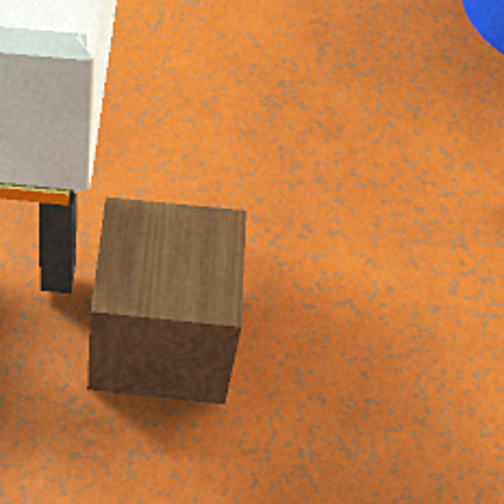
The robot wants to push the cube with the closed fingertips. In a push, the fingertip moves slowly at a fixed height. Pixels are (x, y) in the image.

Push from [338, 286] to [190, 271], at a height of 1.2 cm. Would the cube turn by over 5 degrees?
Yes.
